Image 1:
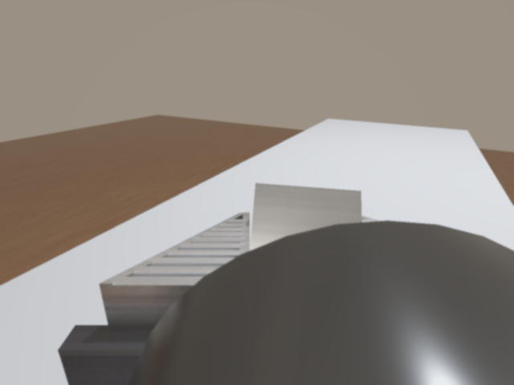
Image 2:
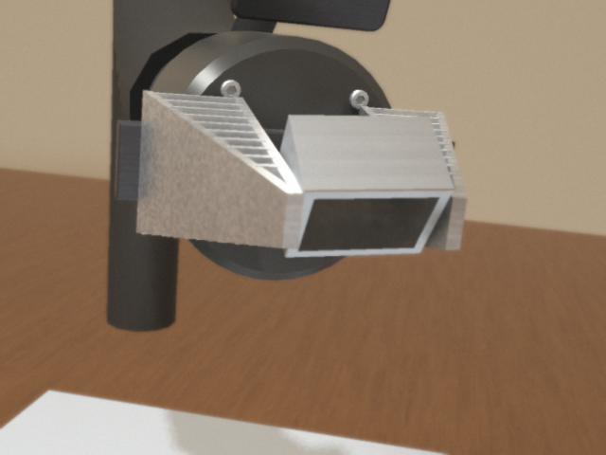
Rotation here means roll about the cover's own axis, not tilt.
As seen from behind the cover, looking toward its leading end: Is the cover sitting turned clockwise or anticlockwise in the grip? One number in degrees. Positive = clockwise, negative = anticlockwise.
+5
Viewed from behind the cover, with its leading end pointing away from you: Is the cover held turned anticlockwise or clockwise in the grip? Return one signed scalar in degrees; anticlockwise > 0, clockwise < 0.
-5
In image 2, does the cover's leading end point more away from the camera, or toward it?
toward
